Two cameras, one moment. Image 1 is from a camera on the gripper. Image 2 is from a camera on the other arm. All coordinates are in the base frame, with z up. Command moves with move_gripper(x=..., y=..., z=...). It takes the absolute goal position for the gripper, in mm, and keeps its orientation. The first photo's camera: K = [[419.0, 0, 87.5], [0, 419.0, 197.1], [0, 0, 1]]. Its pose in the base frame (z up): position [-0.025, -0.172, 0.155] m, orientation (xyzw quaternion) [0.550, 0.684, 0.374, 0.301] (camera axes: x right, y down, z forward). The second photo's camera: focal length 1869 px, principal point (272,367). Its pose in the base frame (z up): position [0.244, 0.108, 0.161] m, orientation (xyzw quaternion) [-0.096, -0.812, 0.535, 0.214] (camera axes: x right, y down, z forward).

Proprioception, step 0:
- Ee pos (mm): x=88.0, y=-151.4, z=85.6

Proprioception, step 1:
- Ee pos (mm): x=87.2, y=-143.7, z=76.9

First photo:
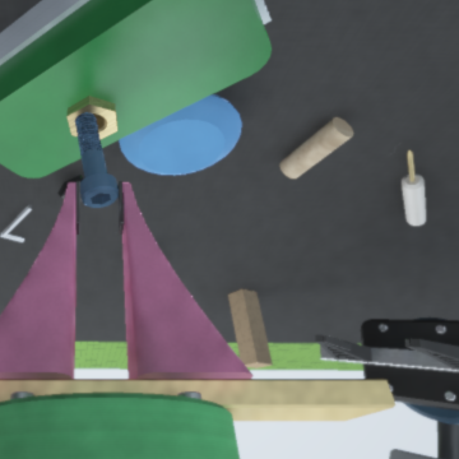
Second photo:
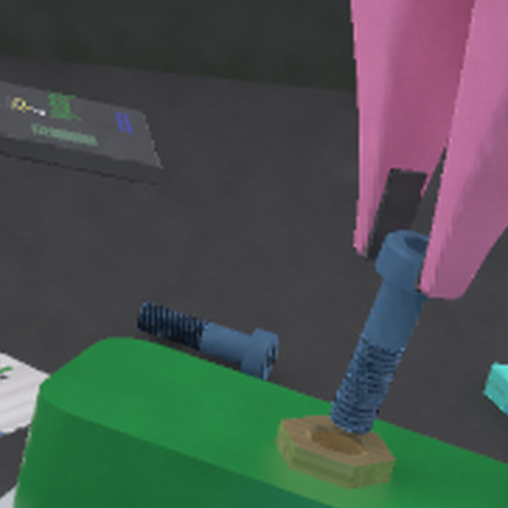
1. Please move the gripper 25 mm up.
move_gripper(x=87.2, y=-143.7, z=101.9)

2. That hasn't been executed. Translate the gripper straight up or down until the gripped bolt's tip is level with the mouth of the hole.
move_gripper(x=87.2, y=-143.7, z=75.2)

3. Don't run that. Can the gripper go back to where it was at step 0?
move_gripper(x=88.0, y=-151.4, z=85.6)
